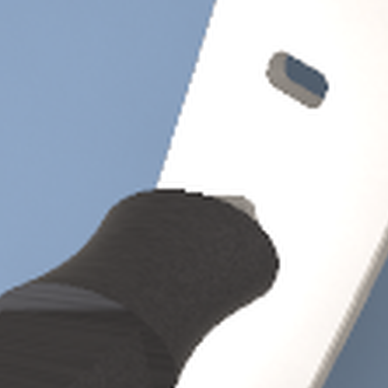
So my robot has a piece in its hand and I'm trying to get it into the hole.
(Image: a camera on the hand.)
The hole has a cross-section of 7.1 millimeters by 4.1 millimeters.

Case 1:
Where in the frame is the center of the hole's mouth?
[296, 79]
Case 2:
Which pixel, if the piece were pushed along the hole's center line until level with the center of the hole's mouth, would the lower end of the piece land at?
[299, 174]
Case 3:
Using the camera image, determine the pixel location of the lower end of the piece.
[226, 212]
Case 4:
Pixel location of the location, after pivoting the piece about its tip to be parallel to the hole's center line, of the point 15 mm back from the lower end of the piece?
[125, 263]
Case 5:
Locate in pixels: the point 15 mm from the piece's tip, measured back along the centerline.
[138, 294]
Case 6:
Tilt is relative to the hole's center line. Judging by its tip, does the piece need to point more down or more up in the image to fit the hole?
down
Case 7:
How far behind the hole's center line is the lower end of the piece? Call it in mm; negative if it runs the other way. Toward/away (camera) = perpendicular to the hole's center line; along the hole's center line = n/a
4.4
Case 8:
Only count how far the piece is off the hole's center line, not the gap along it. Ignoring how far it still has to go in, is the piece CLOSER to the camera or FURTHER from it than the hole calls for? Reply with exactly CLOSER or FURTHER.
FURTHER
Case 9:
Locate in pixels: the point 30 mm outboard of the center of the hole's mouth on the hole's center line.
[109, 151]
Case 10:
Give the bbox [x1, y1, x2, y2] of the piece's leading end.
[193, 193, 259, 232]
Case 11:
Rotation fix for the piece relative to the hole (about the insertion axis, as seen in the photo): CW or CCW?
CW
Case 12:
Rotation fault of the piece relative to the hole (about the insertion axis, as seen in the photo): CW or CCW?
CCW
